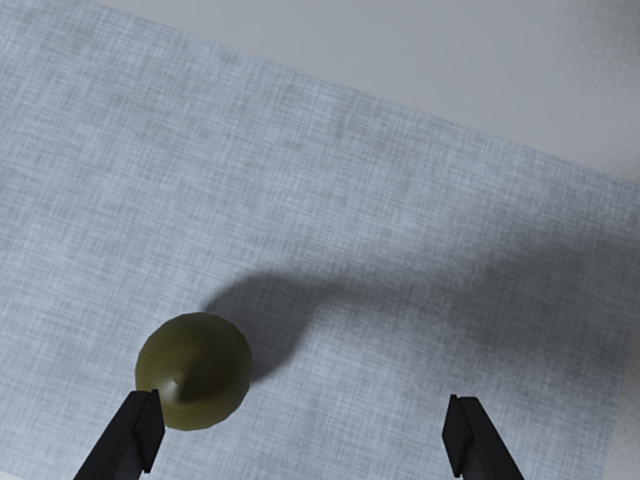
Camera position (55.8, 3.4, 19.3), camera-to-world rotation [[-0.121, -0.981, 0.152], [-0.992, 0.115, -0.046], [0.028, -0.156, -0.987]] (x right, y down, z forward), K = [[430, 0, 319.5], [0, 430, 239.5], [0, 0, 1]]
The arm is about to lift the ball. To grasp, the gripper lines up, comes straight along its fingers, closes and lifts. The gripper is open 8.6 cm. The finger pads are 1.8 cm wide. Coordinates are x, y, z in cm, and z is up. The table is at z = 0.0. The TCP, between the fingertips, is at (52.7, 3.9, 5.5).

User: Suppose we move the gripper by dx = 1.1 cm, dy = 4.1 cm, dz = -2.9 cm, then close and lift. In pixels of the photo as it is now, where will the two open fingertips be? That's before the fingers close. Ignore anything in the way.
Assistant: (74, 375) and (308, 379)

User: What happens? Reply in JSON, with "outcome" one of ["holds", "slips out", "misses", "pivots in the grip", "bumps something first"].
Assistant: {"outcome": "holds"}

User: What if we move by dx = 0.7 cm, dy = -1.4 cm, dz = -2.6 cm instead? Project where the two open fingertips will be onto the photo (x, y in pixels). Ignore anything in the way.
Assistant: (223, 368) and (457, 372)
